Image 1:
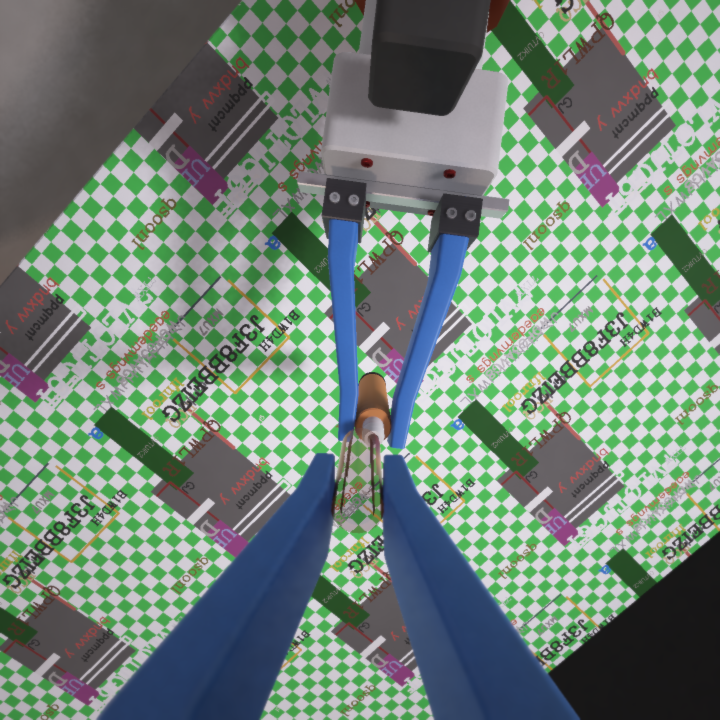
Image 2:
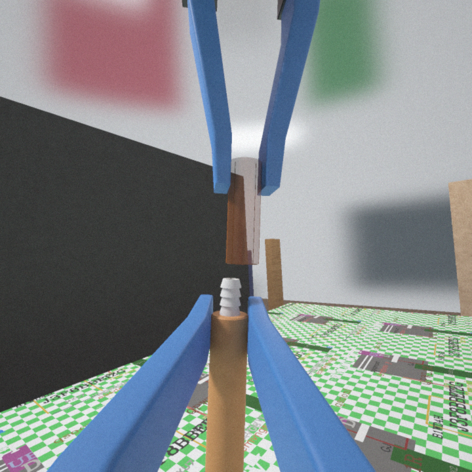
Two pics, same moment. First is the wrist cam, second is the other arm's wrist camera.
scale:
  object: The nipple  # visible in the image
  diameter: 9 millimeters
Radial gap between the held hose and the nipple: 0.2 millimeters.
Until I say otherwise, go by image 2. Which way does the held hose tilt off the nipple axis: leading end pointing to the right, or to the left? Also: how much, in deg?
0 degrees

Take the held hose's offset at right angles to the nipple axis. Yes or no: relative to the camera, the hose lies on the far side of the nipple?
Yes

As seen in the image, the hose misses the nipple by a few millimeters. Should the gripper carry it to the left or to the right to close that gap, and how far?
To the left, 4.6 mm

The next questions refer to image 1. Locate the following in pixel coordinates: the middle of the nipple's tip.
[373, 439]

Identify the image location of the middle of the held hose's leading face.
[360, 445]

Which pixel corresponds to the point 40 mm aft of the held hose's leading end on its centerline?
[357, 499]

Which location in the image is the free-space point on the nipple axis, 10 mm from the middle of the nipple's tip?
[373, 449]

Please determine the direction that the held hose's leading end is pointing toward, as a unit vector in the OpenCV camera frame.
[0.02, -0.19, 0.98]

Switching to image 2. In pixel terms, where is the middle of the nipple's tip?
[231, 278]

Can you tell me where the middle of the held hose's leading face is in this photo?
[242, 263]

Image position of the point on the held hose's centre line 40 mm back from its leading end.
[245, 173]

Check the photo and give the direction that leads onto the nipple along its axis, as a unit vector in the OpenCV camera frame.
[-0.04, 1.00, -0.05]

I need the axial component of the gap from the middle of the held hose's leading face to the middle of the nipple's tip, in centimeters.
0.67 cm

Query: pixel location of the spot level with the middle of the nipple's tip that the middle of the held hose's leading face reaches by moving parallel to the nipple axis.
[241, 279]

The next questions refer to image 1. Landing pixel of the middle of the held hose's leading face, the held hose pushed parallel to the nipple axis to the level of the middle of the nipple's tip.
[361, 439]
